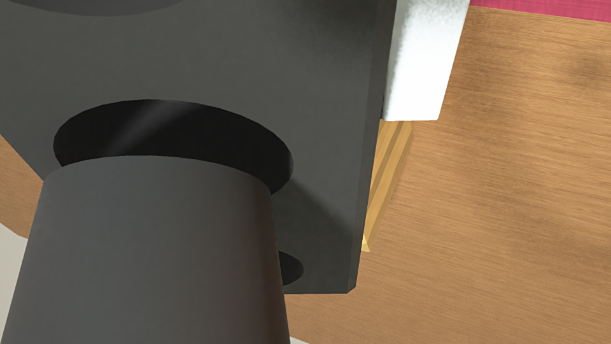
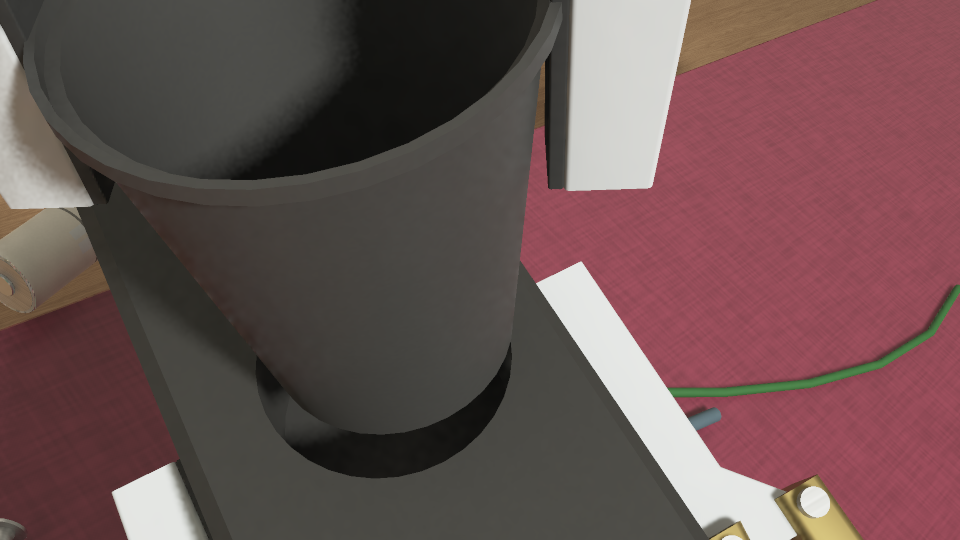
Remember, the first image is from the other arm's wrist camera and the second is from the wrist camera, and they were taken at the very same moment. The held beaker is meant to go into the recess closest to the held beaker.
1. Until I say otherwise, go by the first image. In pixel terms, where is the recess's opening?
(177,164)

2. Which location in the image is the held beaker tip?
(161,195)

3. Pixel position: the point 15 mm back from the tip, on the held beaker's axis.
(155,293)

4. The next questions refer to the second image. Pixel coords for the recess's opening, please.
(384,354)

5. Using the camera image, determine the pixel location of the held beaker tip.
(391,324)

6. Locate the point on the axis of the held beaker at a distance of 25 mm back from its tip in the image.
(358,209)

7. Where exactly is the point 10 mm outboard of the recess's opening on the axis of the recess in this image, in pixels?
(376,322)

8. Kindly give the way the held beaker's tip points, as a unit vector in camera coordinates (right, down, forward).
[0.09, 0.60, 0.80]

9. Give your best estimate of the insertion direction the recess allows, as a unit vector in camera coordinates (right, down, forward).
[0.01, 0.52, 0.86]

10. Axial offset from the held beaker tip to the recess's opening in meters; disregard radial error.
0.005 m

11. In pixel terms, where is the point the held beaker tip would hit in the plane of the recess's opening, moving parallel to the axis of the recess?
(394,340)

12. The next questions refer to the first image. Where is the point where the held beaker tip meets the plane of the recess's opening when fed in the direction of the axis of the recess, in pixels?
(164,168)

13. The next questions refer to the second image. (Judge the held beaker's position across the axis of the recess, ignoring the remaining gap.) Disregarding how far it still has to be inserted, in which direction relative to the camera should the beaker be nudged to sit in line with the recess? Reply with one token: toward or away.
toward

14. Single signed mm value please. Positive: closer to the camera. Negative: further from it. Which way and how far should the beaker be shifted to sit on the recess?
2

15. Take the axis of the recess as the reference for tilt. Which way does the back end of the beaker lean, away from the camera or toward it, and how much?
Away from the camera, 6 degrees.

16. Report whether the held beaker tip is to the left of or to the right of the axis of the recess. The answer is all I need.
Right

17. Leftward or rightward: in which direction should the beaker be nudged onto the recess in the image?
Leftward

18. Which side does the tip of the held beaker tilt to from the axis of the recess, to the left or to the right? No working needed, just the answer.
Right

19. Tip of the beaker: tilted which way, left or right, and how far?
3° to the right
